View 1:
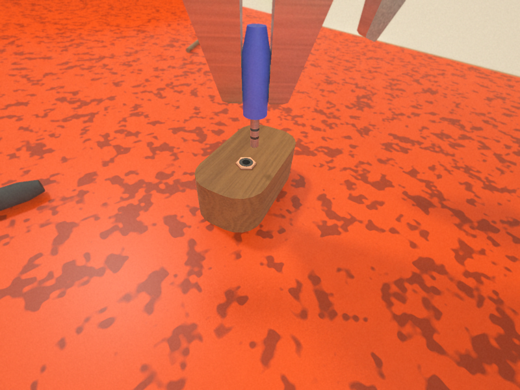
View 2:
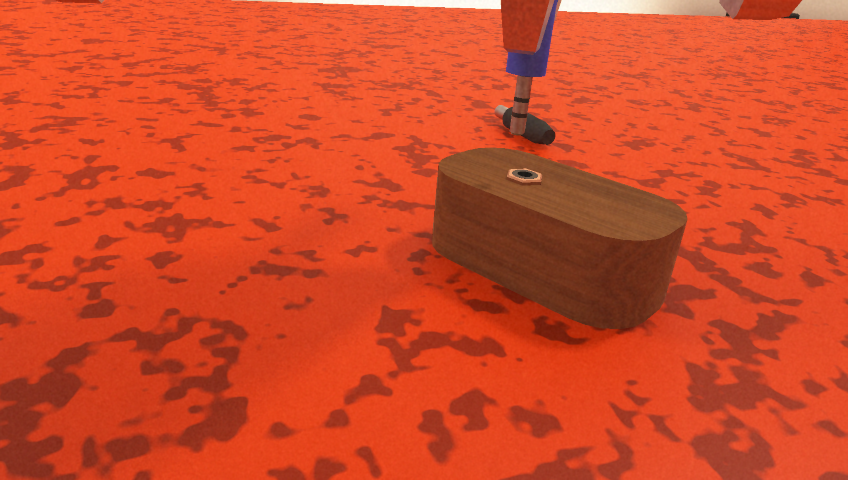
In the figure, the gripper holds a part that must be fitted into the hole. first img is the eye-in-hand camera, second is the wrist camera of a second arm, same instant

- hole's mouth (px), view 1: (246, 162)
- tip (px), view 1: (254, 146)
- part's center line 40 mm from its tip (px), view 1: (256, 31)
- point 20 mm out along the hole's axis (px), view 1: (247, 121)
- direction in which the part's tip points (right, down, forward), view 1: [-0.02, 0.72, 0.69]
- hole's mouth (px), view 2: (524, 174)
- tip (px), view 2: (516, 134)
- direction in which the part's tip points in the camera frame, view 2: [-0.08, 0.91, 0.41]
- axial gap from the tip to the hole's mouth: 10.6 mm
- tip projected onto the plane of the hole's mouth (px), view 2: (510, 176)
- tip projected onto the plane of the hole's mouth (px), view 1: (253, 166)
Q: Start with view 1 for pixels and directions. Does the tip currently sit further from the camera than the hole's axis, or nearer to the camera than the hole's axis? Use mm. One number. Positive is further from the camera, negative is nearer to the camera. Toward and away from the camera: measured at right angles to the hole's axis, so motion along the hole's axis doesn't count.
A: -3.0
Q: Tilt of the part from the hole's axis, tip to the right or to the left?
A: right
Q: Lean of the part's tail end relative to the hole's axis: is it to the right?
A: no
